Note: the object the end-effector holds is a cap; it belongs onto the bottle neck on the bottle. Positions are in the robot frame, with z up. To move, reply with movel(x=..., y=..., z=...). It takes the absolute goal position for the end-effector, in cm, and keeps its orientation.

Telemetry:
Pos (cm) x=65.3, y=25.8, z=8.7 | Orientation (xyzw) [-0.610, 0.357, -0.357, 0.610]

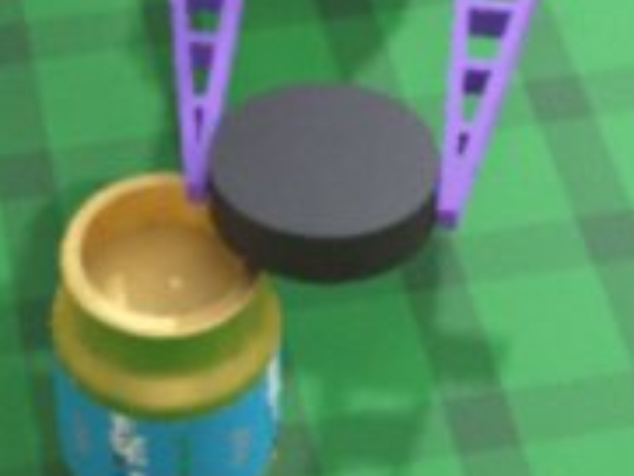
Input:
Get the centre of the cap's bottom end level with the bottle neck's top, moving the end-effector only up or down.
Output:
movel(x=65.3, y=25.8, z=8.4)
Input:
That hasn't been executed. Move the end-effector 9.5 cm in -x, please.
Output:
movel(x=55.8, y=25.8, z=8.7)
